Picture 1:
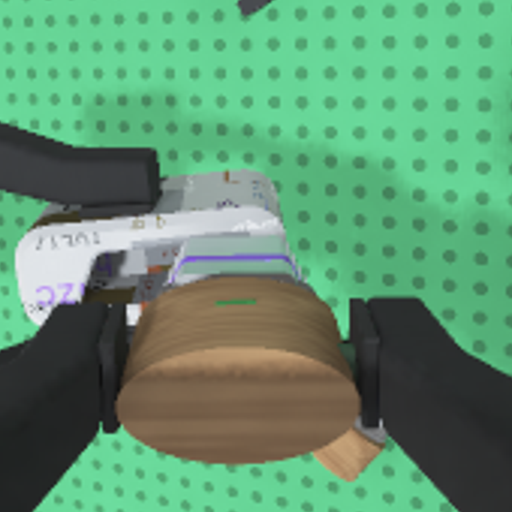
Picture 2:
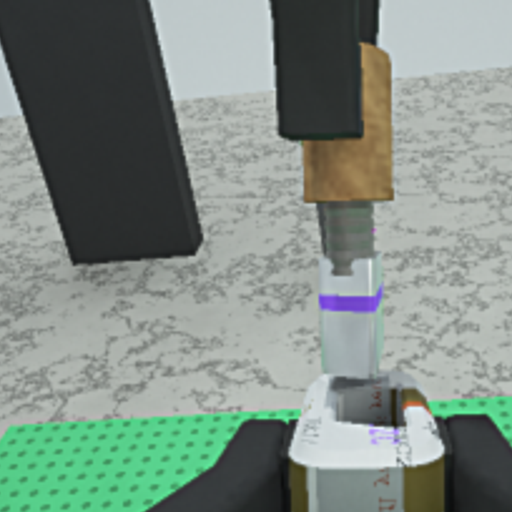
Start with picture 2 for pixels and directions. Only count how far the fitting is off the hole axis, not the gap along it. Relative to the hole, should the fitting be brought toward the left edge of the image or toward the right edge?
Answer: It should be brought toward the right edge.
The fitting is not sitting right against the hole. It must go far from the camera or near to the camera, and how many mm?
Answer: Near to the camera, by 19 mm.
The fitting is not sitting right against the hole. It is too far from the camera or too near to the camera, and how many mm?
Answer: Too far from the camera, by 19 mm.
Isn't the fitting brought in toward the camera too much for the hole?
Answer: No
